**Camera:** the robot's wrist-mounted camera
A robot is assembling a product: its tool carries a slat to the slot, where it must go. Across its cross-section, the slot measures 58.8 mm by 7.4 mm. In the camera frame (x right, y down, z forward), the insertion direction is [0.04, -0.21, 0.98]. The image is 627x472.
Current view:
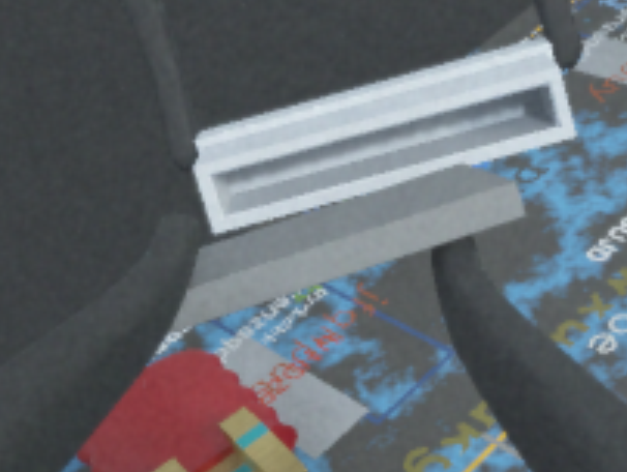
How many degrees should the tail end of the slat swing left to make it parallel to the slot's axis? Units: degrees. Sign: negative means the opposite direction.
5.4
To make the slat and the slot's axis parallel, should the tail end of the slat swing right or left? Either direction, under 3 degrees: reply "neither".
Left
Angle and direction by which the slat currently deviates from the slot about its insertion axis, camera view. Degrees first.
1.9° counterclockwise
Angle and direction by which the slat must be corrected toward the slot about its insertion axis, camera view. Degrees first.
1.9° clockwise
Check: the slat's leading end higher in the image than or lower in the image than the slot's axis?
Lower
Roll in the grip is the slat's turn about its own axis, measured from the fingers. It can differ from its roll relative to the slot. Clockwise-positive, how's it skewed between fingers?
-20.7°
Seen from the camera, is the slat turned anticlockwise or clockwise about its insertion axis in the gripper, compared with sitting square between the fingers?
Anticlockwise
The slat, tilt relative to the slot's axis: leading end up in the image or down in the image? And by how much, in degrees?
Down, 8.5 degrees
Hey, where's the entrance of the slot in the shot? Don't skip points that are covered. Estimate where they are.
(383, 151)
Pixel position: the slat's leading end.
(306, 228)
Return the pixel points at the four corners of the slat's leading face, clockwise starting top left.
(142, 267), (461, 162), (470, 190), (151, 295)
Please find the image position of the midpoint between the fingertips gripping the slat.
(315, 242)
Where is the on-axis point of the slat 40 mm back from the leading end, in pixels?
(324, 261)
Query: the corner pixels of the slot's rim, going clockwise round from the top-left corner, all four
(210, 176), (548, 84), (558, 126), (223, 217)
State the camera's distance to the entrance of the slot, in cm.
22.3 cm
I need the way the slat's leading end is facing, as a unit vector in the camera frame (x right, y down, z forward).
[-0.05, -0.06, 1.00]
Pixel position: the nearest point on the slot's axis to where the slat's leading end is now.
(383, 157)
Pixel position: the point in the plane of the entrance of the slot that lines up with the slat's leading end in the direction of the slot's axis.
(307, 222)
